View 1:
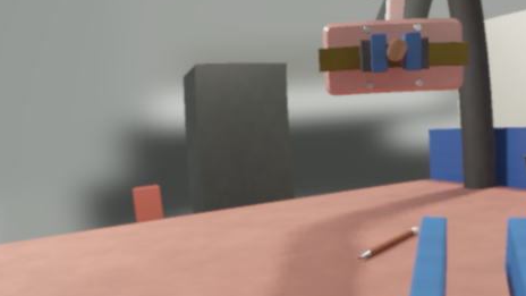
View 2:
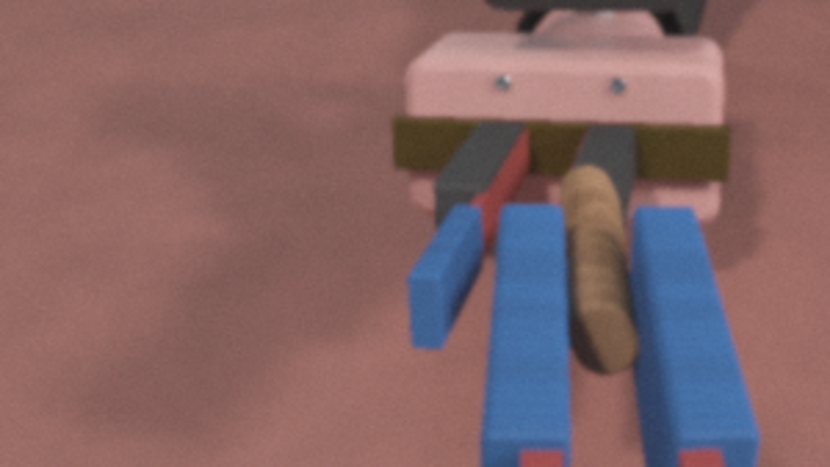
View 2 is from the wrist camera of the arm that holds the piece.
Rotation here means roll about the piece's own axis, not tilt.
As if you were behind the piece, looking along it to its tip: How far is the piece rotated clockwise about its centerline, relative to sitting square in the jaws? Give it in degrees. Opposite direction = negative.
-25
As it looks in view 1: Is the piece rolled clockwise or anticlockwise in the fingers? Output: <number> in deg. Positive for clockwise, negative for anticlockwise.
25
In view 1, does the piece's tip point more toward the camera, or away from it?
Toward
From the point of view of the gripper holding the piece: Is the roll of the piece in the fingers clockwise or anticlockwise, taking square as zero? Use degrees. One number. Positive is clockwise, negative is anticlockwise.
-25
